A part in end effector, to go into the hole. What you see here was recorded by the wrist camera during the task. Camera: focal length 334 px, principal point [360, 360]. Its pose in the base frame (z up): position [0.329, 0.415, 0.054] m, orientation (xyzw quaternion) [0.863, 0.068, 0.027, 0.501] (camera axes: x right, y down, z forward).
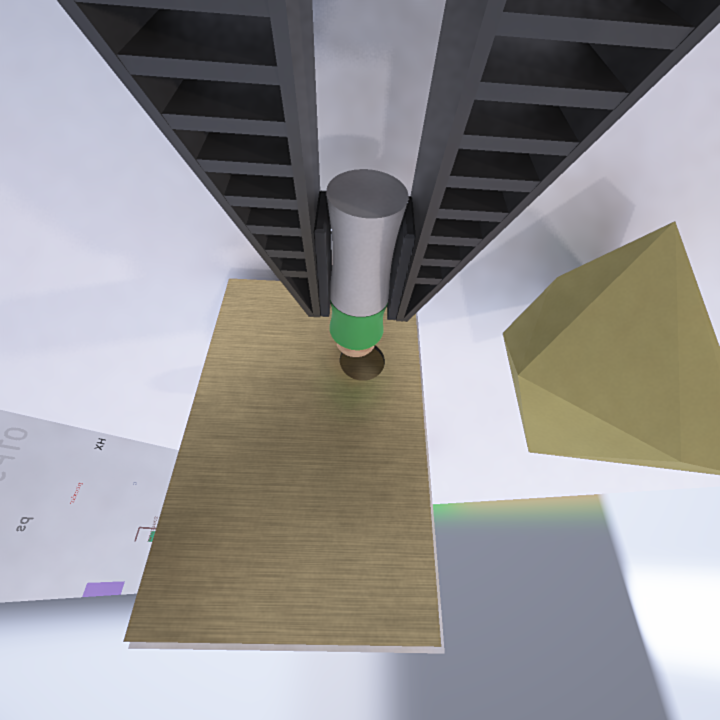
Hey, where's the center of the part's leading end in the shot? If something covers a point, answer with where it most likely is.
[355, 340]

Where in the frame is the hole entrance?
[362, 360]

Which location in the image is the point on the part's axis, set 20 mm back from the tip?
[359, 295]

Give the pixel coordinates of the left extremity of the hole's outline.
[339, 358]

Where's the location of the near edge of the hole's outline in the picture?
[360, 380]

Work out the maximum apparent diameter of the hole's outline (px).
45

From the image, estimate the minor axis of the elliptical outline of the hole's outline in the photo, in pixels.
39

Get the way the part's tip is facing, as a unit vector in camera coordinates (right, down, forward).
[-0.06, 0.52, 0.85]

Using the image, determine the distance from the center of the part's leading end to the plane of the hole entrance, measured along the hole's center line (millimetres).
3

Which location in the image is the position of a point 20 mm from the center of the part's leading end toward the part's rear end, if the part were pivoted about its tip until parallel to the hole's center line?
[358, 297]

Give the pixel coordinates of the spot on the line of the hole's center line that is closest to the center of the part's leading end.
[362, 355]

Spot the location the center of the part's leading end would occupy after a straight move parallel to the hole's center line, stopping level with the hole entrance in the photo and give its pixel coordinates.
[355, 346]

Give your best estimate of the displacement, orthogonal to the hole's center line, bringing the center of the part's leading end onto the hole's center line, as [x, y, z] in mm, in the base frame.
[2.3, 0.2, 4.9]

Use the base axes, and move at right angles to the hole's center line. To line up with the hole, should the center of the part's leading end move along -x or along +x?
+x

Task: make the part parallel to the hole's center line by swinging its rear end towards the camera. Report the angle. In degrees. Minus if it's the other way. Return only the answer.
+1

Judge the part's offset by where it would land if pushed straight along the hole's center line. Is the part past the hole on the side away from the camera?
Yes

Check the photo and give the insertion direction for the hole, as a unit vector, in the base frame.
[0.09, -1.00, 0.00]
